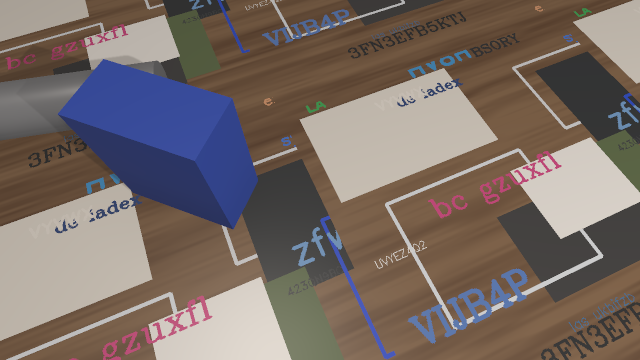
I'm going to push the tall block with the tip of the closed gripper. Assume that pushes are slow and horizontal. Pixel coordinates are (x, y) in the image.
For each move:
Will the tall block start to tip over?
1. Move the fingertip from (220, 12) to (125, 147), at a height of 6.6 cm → Yes.
